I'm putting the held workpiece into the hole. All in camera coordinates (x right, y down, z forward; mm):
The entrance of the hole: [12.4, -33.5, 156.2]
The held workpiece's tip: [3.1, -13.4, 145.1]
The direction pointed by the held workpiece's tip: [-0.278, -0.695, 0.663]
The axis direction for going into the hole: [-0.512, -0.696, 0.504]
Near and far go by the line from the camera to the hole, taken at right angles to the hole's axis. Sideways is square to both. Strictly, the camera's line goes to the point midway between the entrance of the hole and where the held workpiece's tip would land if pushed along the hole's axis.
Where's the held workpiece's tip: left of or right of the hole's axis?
Left
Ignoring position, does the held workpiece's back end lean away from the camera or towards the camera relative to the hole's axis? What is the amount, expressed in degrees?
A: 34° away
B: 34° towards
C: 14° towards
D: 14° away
C
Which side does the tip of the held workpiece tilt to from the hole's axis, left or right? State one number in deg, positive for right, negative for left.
9
